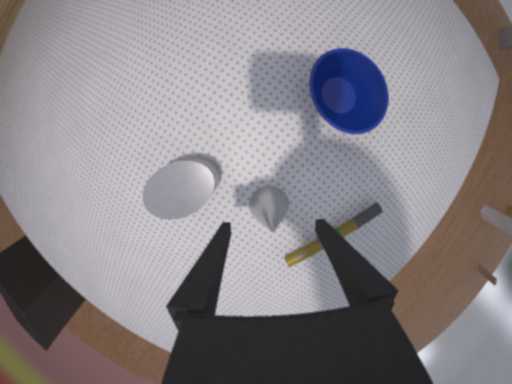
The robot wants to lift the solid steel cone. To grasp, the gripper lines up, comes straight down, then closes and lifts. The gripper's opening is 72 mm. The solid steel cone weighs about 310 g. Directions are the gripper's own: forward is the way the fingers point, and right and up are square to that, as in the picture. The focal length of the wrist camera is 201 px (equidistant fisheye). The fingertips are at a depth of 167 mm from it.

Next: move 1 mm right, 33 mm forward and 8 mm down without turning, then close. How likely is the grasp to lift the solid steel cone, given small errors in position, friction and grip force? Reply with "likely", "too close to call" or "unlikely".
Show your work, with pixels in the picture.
Open fingertips: [237, 220] and [307, 217]
Their height above the table: 34 mm
Way in: clear.
The fingers overlap it by 26 mm from their tips.
Width at the pads: 22 mm
Once gripped, the pads press on it about 20° from head-on.
Weight: about 310 g
Center of mass: [270, 210], 2 mm horizontally from the middle of where it's gripped
The pads can hold that.
Answer: likely

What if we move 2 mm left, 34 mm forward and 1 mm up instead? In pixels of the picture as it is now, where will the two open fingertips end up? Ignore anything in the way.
[233, 211] and [305, 209]

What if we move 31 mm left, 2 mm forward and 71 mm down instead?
[208, 285] and [277, 285]
